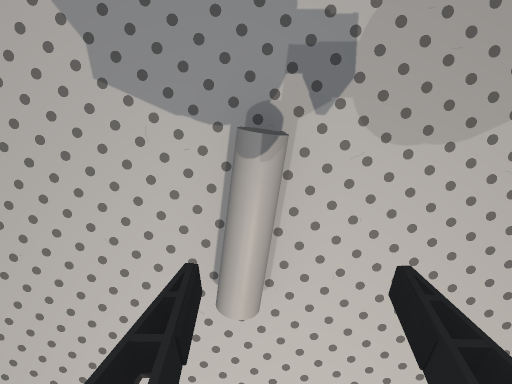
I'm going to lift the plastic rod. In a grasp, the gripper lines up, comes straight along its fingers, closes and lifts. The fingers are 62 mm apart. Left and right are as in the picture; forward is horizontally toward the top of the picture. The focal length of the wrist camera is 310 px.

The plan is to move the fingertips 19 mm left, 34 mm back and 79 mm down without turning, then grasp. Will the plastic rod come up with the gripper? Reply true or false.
true

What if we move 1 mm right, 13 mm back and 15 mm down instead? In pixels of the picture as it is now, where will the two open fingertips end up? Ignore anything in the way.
(212, 286) and (375, 289)

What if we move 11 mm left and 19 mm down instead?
(182, 251) and (343, 252)
